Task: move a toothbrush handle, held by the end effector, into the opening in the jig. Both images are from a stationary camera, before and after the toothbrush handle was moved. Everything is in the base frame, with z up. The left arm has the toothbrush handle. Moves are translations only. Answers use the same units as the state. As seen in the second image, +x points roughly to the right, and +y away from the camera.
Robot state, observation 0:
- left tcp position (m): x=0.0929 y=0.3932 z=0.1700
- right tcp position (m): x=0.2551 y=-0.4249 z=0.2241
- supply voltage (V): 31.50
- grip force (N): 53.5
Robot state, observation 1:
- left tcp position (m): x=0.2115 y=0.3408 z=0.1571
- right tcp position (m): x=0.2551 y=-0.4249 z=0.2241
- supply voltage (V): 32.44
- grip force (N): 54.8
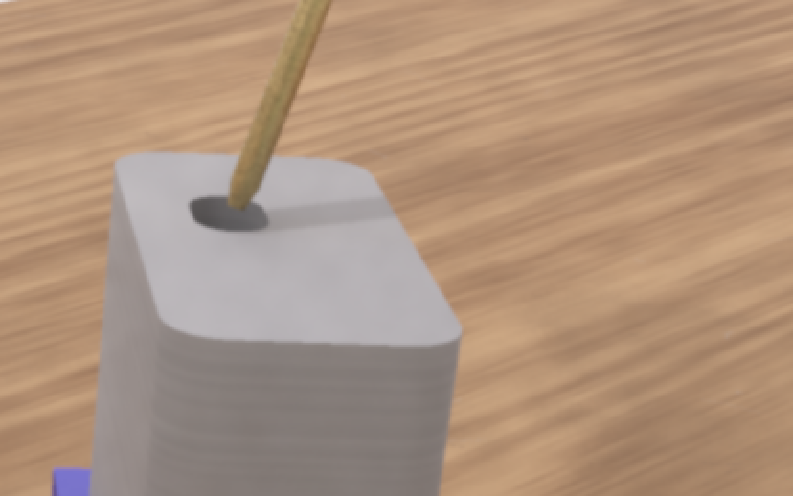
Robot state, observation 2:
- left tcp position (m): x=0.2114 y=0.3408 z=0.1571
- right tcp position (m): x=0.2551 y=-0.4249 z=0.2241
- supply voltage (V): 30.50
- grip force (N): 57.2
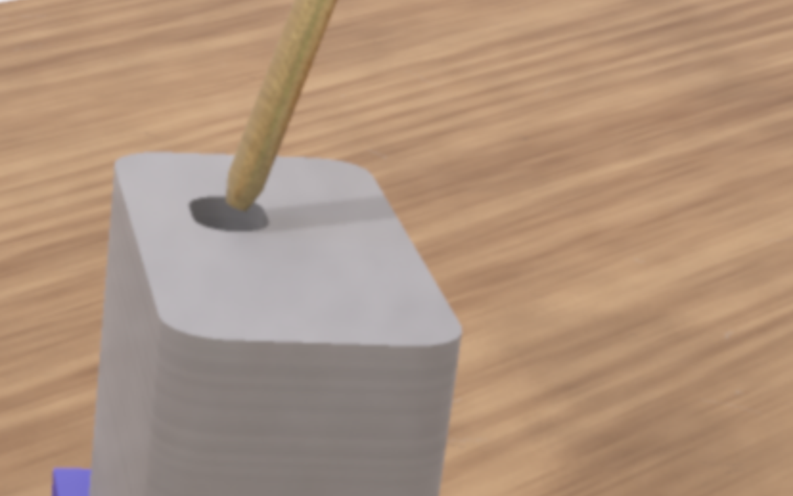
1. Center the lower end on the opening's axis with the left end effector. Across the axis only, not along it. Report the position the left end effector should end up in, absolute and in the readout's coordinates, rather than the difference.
x=0.2111 y=0.3462 z=0.1571
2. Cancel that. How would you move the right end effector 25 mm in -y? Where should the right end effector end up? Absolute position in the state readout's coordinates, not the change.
x=0.2551 y=-0.4499 z=0.2241
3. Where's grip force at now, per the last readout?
57.2 N
